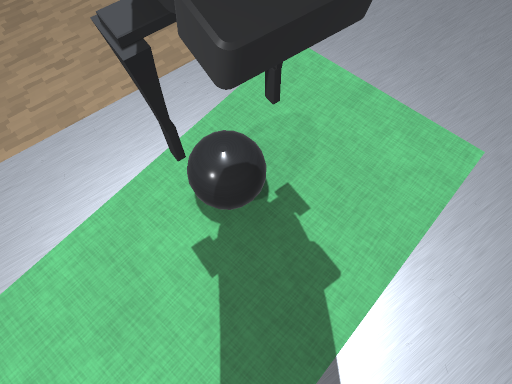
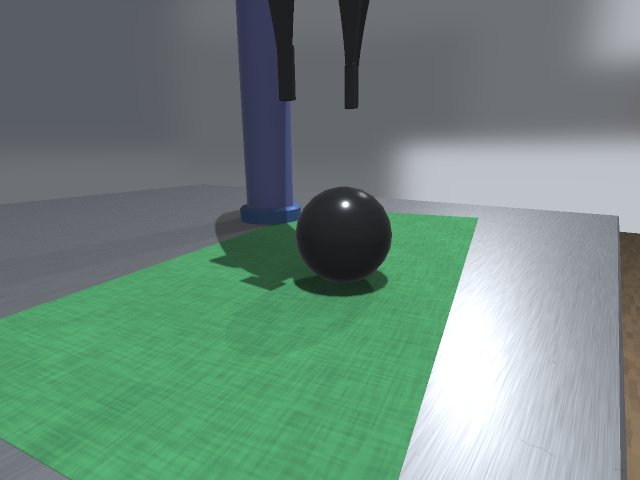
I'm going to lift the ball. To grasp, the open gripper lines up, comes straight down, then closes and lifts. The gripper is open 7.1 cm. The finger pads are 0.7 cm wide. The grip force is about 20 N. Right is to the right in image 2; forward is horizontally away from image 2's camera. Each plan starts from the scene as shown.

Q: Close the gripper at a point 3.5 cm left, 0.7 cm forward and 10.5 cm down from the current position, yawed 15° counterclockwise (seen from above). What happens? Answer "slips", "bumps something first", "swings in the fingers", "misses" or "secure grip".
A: misses

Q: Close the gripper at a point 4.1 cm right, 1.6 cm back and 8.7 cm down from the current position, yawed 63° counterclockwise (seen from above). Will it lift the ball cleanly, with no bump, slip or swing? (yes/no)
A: no

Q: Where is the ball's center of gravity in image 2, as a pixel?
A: (343, 234)

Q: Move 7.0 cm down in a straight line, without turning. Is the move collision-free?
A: Yes

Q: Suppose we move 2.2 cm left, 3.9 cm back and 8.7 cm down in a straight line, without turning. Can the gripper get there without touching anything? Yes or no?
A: No
